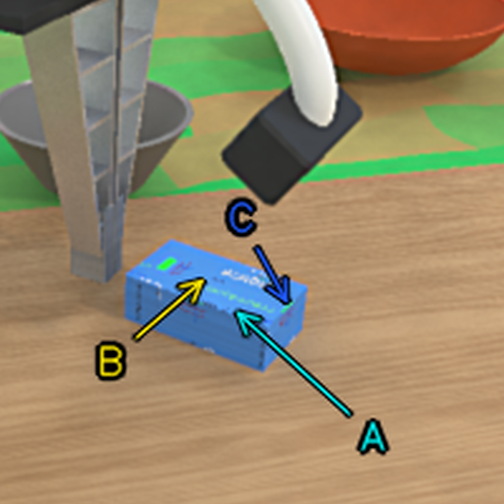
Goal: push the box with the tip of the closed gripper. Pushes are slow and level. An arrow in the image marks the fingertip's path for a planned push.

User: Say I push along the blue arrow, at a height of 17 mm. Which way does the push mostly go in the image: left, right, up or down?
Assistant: down

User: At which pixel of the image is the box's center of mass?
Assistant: (214, 302)

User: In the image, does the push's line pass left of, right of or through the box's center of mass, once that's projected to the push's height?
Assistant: Right of it

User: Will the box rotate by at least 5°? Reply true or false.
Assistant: true
